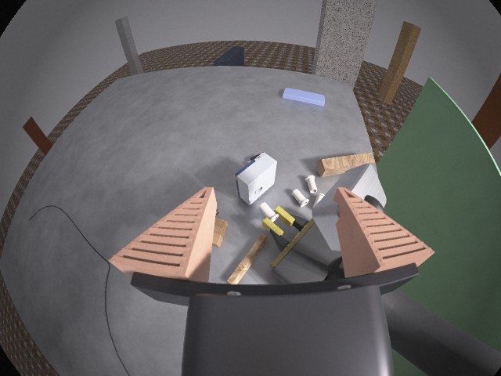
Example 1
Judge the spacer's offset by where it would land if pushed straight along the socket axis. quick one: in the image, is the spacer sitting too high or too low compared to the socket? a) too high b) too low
b

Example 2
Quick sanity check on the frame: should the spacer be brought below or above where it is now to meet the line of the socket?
Above

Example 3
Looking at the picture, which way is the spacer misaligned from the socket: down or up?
Down

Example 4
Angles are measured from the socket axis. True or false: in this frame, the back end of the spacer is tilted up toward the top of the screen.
False
